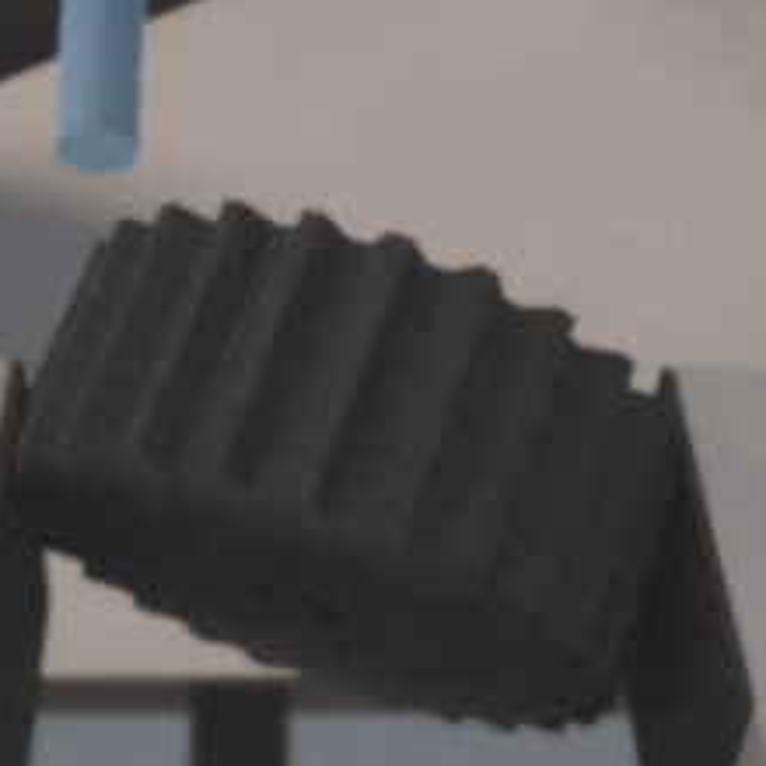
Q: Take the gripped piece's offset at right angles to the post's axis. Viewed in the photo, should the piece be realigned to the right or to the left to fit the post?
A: Left
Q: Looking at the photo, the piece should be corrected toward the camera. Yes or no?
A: No
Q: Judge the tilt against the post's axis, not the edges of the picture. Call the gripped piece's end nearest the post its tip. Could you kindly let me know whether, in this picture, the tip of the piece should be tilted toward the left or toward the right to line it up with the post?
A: The tip should be tilted toward the left.
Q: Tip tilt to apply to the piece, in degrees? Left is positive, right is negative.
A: +20°
